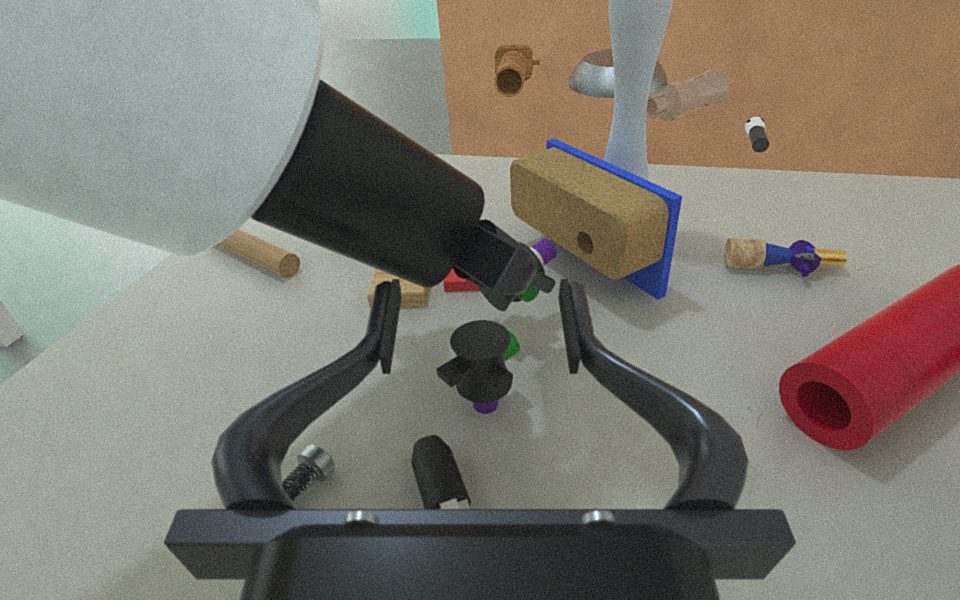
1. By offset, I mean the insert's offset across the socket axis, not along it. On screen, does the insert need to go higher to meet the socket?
No
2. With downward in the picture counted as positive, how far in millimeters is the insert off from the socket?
-4 mm
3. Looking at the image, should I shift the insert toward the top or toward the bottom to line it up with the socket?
Shift it toward the bottom of the image.
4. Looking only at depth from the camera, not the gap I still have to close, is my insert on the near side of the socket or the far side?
It's on the near side.
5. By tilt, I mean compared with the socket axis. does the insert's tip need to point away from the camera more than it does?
yes
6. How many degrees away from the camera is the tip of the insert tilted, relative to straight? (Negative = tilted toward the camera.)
-3°
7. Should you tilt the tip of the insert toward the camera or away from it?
away
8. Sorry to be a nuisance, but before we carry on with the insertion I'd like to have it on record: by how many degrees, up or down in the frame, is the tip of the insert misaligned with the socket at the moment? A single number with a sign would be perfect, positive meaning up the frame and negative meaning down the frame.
+12°
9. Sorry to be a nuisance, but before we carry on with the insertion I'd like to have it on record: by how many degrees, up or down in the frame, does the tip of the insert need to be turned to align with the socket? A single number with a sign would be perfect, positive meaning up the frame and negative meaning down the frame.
-12°
